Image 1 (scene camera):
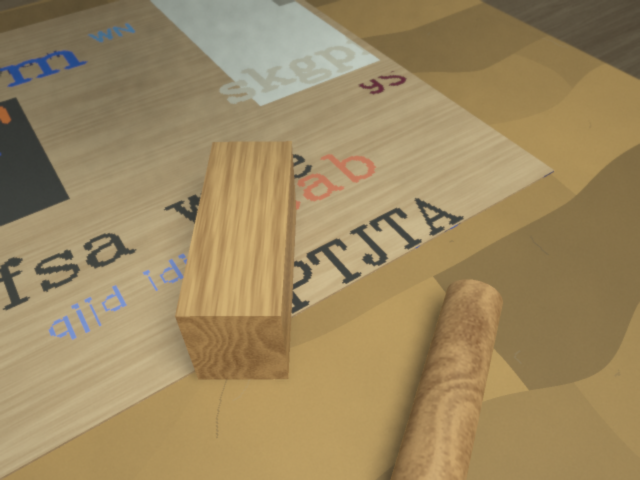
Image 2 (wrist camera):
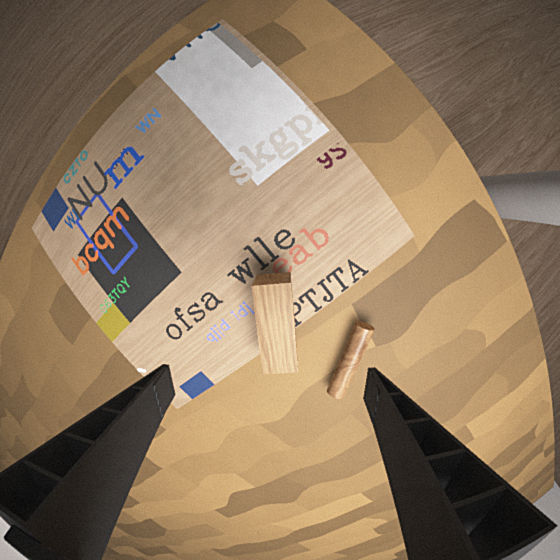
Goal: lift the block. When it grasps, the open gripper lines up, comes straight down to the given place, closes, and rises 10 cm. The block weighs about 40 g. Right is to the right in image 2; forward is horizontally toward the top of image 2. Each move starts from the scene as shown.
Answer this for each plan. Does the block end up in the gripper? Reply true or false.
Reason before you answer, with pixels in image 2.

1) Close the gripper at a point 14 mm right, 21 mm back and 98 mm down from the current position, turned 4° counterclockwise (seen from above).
Open fingertips: [238, 338] and [350, 330]
Their height above the table: 20 mm
Way in: clear.
The fingers overlap it by 14 mm from their tips.
Width at the pads: 27 mm
Once gripped, the pads press on it head-on.
Weight: about 40 g
Center of mass: [277, 323], 10 mm horizontally from the middle of where it's gripped
The pads can hold that.
Answer: true

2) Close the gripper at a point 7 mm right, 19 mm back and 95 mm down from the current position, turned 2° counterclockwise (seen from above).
Open fingertips: [228, 335] and [342, 332]
Their height above the table: 23 mm
Way in: clear.
The fingers overlap it by 11 mm from their tips.
Width at the pads: 27 mm
Once gripped, the pads press on it head-on.
Weight: about 40 g
Center of mass: [277, 323], 8 mm horizontally from the middle of where it's gripped
The pads can hold that.
Answer: true

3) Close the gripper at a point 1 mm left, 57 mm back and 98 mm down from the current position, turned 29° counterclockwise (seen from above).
Open fingertips: [231, 392] and [322, 350]
Their height above the table: 19 mm
Way in: clear.
The fingers overlap it by 14 mm from their tips.
They meet a corner or a slope.
That's too steep for friction to hold.
Answer: false
